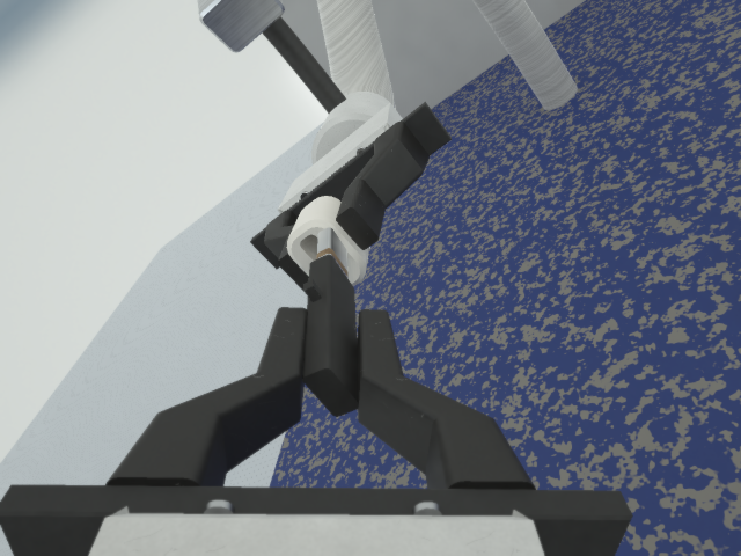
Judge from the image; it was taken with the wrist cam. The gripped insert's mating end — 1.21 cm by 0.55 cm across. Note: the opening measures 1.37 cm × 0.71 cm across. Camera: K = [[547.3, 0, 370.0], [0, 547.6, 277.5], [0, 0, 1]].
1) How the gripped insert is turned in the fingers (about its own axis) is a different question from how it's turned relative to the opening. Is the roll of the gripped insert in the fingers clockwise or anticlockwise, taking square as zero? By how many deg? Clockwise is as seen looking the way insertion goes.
Anticlockwise, 31°

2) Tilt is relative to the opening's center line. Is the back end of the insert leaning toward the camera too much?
No

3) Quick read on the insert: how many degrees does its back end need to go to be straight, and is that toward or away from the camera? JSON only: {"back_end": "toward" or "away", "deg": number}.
{"back_end": "toward", "deg": 5}

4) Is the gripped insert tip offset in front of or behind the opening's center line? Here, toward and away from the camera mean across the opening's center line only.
In front

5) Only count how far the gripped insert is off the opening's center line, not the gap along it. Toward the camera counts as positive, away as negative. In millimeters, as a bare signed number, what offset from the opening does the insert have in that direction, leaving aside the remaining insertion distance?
6.9

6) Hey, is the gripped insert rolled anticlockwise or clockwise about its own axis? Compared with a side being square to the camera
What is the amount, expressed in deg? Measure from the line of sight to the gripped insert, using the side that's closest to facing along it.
Anticlockwise, 30°

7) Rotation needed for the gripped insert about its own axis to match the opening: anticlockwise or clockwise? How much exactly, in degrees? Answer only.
Anticlockwise, 11°

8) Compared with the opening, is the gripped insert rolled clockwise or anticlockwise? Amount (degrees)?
Clockwise, 11°
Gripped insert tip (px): [332, 242]
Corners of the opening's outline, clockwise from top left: [297, 243], [312, 232], [338, 260], [323, 271]
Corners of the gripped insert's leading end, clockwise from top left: [317, 232], [330, 226], [347, 251], [334, 257]
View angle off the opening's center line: 28°
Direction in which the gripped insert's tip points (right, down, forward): [-0.05, -0.59, 0.81]
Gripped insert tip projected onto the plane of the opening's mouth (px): [333, 238]
